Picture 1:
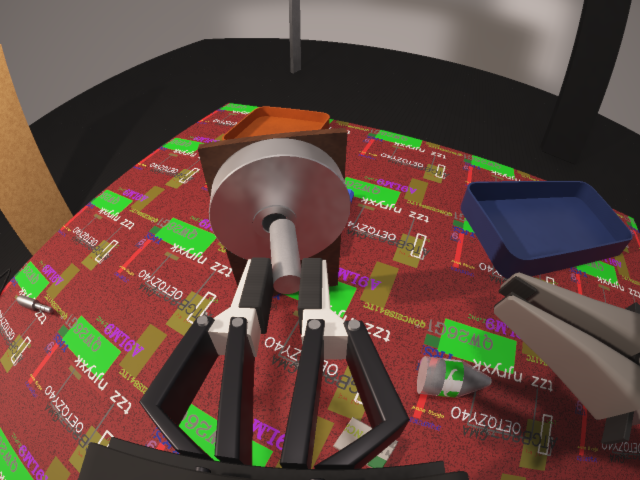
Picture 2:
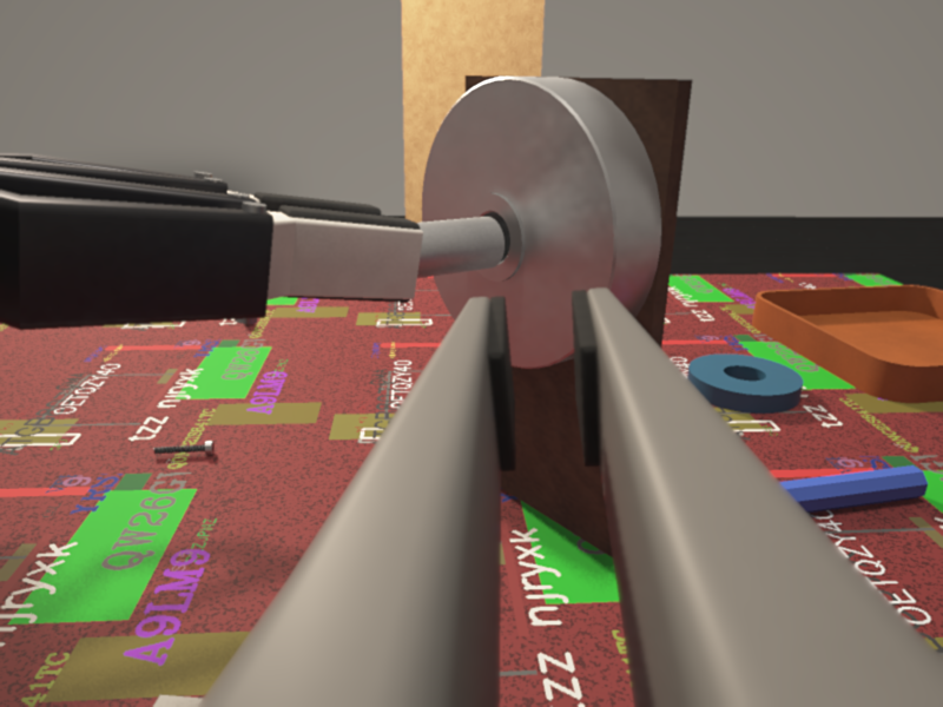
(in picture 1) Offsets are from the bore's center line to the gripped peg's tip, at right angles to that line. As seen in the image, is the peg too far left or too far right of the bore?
Too far right
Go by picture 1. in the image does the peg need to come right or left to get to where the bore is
left
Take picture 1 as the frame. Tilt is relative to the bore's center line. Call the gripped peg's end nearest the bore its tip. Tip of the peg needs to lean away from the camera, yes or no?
No
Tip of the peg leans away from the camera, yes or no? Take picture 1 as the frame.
Yes
